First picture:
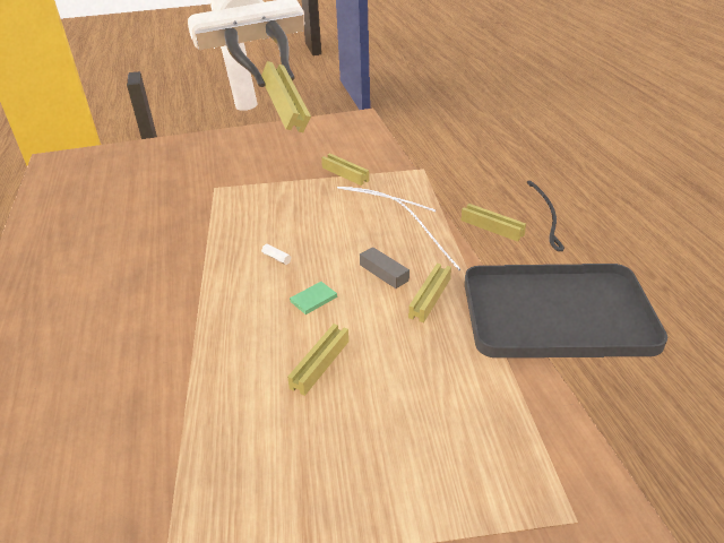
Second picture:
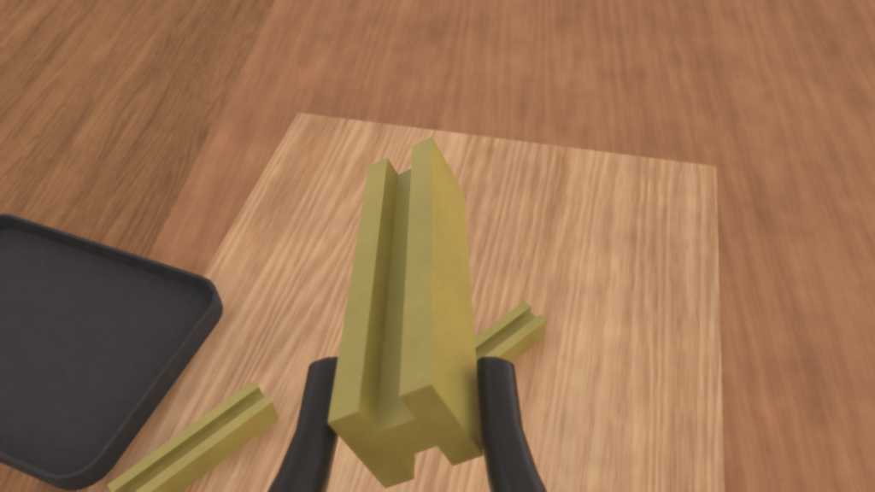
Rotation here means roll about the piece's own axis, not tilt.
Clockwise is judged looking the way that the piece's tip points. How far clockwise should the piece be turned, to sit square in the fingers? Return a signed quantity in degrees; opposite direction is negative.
27.3

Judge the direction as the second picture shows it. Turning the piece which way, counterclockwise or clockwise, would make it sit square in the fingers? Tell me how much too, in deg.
27.3° clockwise

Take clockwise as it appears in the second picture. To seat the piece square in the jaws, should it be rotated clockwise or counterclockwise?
clockwise

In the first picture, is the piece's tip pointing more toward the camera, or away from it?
toward
